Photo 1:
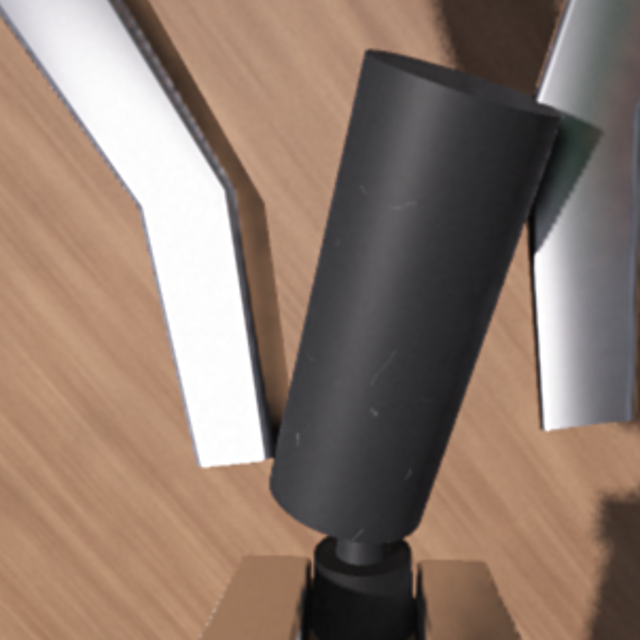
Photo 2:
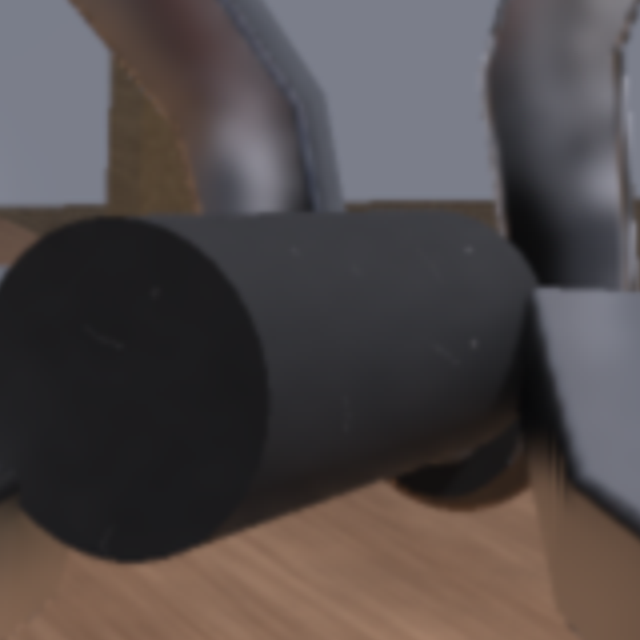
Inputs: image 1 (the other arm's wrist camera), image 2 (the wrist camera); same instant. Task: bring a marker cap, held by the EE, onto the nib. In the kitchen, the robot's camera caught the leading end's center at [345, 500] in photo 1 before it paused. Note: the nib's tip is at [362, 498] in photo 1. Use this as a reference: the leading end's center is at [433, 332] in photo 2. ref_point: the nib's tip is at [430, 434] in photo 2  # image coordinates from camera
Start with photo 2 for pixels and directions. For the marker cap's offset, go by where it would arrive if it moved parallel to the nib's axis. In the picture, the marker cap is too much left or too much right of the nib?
Too much right
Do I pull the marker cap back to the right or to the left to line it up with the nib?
left
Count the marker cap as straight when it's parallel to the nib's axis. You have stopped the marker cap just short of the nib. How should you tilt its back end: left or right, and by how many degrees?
Right, 15°
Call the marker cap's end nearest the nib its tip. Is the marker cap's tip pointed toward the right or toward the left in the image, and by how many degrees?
Toward the right, 15°
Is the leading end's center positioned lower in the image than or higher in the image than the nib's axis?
higher
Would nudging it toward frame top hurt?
Yes
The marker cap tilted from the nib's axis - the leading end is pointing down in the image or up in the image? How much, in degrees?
0 degrees
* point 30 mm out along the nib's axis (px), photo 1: [361, 257]
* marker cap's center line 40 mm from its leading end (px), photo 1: [447, 143]
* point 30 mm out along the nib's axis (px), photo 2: [369, 500]
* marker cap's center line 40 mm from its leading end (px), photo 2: [165, 382]
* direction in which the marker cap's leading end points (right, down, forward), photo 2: [0.42, -0.13, 0.90]
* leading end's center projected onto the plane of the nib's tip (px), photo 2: [439, 328]
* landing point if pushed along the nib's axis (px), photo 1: [345, 528]
